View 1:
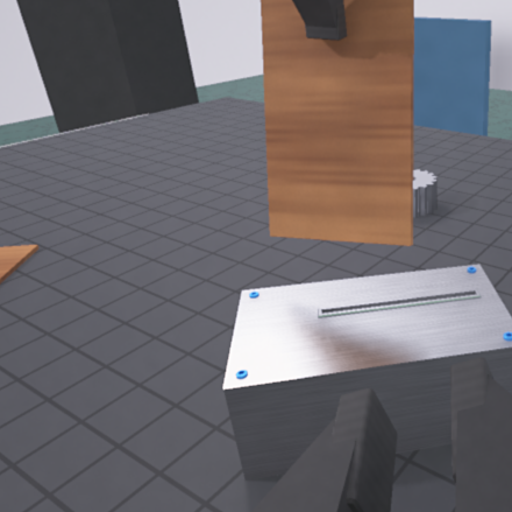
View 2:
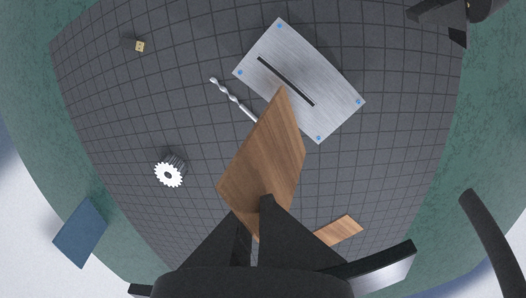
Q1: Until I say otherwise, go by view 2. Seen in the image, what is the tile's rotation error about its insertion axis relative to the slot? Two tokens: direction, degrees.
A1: clockwise 30.6
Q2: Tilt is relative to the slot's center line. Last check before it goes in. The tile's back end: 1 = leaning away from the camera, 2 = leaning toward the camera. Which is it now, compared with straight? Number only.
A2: 1
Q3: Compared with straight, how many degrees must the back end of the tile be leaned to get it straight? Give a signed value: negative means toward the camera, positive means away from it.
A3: -8.0°
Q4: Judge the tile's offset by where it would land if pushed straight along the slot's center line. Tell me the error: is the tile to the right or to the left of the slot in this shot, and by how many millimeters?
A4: To the right, 3.3 millimeters
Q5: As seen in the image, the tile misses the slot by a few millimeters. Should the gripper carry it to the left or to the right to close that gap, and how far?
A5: To the left, 3.3 mm
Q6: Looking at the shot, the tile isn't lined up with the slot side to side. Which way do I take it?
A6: Left
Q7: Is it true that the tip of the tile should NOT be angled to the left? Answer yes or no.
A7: no
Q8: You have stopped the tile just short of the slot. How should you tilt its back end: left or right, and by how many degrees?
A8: Right, 15.2°
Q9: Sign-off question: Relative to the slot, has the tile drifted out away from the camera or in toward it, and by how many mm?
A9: Out away from the camera, 27.9 mm
